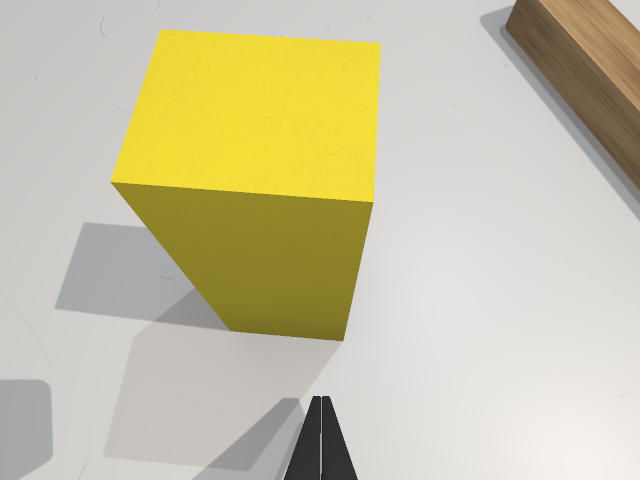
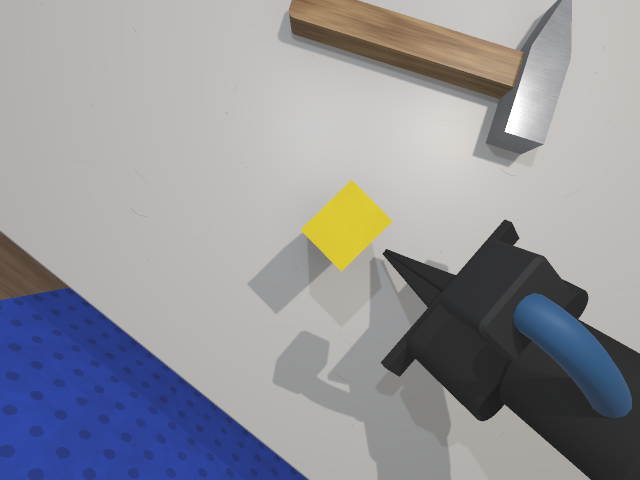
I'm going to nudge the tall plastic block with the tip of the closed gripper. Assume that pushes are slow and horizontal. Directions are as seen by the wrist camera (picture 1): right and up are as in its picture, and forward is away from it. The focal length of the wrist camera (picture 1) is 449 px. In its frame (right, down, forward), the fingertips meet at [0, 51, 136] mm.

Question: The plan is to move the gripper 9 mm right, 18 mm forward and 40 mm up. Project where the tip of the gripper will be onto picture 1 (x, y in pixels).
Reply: [346, 272]

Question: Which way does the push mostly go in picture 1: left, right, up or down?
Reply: up

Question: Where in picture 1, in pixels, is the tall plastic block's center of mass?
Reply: [280, 234]

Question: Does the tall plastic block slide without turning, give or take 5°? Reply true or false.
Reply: false

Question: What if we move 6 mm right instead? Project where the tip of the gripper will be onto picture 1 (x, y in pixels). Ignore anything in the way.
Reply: [342, 407]
